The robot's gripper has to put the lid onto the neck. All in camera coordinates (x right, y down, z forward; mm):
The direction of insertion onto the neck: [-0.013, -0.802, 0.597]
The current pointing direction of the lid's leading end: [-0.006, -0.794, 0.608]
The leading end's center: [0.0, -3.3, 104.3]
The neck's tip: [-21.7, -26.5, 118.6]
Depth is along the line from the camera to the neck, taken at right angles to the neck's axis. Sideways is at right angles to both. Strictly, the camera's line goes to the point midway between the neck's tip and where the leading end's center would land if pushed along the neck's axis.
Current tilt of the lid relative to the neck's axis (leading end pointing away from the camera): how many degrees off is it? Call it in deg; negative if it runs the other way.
1
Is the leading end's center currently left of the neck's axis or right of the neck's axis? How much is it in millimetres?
21.5 mm right
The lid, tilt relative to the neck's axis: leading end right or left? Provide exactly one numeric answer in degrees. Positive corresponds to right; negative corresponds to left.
1
